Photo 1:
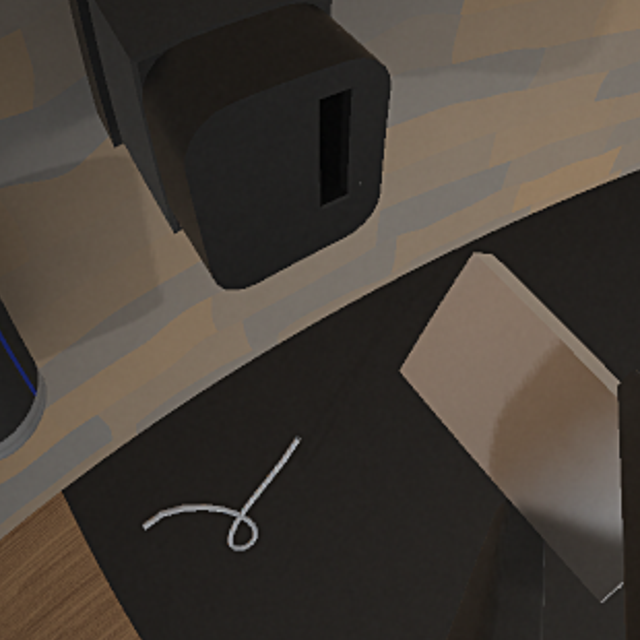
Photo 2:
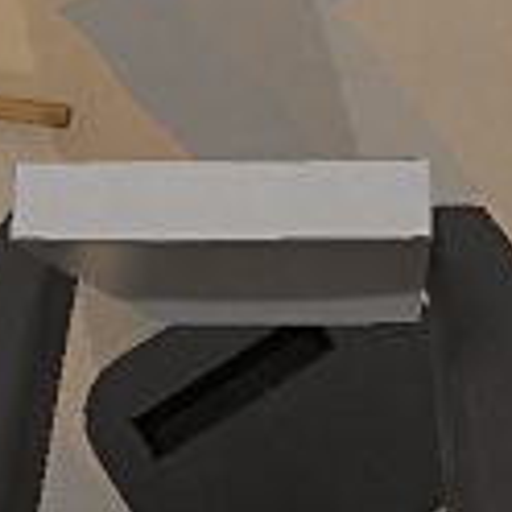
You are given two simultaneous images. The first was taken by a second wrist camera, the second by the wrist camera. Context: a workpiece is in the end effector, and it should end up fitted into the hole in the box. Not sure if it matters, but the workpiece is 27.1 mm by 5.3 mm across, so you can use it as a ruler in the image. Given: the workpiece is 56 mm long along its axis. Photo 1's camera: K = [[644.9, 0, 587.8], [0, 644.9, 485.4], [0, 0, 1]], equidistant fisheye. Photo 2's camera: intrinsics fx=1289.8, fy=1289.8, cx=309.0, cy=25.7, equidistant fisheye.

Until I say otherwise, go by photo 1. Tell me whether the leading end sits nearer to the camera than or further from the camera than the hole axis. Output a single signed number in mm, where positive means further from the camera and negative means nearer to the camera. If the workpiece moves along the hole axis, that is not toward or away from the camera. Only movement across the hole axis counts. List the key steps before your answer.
Leading end at (443, 313), hole at (336, 152)
Gap along the axis ≈ 38.8 mm
Pushed straight in, it lands at (334, 184)
Its miss has a component of 22.8 px further from the camera
Scale that way ≈ 3.07 px/mm
Offset = 22.8 / 3.07 = 7.4 mm
=> 7.4
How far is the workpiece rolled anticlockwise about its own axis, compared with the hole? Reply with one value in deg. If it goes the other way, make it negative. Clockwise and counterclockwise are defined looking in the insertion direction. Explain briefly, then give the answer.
Across its leading end, its midline runs from (408, 369) to (482, 252)
Matched to the hole, that would run from (439, 357) to (448, 261)
So it's rolled about 33° clockwise
=> -33
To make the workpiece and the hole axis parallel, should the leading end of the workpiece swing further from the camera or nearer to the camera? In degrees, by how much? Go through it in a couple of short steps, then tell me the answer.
If it were straight, the workpiece would be seen about 66° from end-on
It's seen about 61° from end-on
Its back end leans 66 - 61 = 5° nearer to the camera, so its leading end points further from the camera
=> Nearer, 5°
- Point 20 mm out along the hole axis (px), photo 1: (390, 214)
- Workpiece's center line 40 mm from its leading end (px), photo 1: (593, 477)
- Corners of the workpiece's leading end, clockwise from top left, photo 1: (473, 251), (492, 253), (418, 367), (399, 370)
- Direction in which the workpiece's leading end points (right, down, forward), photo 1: [-0.66, -0.73, 0.16]
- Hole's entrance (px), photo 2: (234, 382)
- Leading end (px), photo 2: (289, 299)
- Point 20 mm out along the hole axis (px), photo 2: (227, 362)
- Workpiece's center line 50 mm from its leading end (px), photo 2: (228, 216)
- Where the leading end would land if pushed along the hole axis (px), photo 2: (289, 350)
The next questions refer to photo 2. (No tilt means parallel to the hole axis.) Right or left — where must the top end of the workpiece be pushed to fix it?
It must be pushed to the right.
